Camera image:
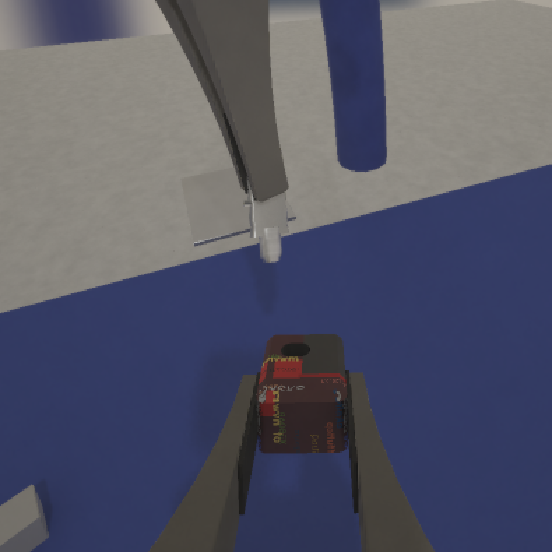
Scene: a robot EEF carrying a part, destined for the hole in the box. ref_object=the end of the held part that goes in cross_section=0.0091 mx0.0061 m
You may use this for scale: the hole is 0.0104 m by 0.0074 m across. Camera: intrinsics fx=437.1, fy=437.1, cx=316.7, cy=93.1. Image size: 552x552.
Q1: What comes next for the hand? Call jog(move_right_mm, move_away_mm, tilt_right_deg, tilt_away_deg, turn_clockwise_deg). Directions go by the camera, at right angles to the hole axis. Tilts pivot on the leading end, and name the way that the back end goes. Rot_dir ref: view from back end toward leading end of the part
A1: jog(7.8, -22.4, 2, -19, 28)
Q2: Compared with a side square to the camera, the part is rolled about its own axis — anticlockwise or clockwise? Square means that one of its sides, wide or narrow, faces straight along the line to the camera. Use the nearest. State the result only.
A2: Anticlockwise
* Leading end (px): (271, 261)
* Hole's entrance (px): (295, 349)
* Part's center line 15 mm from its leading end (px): (269, 223)
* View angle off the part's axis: 84°
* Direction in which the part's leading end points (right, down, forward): [0.10, 0.96, -0.25]
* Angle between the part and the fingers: 26°
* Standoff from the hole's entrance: 22.5 mm
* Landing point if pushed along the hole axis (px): (273, 315)
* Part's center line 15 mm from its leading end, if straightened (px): (270, 225)
